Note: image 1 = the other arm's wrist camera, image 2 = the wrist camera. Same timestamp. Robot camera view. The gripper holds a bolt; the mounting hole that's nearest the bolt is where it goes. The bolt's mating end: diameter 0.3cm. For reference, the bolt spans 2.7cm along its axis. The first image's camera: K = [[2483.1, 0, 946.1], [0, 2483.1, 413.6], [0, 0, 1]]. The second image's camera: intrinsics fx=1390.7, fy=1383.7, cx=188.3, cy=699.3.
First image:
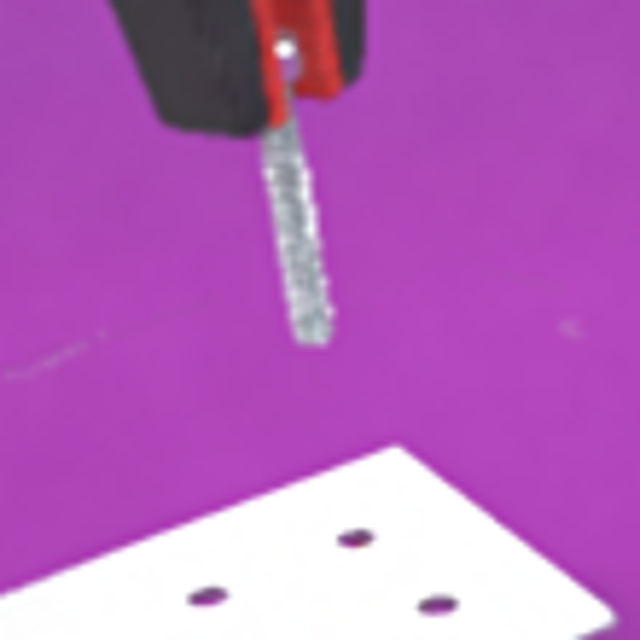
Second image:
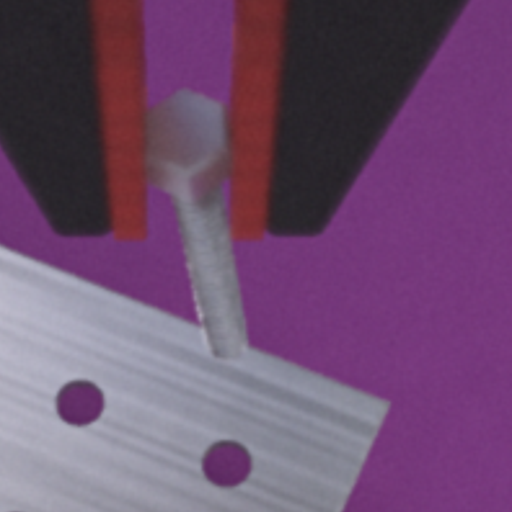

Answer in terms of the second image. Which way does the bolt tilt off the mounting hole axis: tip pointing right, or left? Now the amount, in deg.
4° right
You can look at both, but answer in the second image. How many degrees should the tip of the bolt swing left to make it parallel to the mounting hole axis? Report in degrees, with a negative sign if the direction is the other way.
4
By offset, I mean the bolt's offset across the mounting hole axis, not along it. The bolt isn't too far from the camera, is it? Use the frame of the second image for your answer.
Yes, it is.
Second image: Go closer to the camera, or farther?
Closer.
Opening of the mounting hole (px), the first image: [356, 538]
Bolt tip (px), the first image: [314, 335]
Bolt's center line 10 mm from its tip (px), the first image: [295, 231]
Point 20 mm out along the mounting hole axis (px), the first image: [333, 335]
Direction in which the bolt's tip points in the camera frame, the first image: [0.00, 0.83, 0.56]
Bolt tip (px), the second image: [227, 343]
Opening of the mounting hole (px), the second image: [226, 463]
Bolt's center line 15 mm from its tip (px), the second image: [206, 240]
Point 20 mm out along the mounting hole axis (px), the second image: [223, 368]
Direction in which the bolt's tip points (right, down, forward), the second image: [0.11, 0.17, 0.98]
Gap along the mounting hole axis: 19.3 mm
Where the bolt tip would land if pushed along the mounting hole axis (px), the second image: [229, 439]
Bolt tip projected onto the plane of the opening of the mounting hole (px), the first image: [337, 530]
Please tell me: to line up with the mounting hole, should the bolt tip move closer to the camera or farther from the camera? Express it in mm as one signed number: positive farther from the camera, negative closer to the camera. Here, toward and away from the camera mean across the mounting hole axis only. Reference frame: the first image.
-1.6
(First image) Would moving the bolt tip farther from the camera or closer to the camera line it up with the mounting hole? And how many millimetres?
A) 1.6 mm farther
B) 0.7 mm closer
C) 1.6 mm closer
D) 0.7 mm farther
C
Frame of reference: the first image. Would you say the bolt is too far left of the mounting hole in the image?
Yes
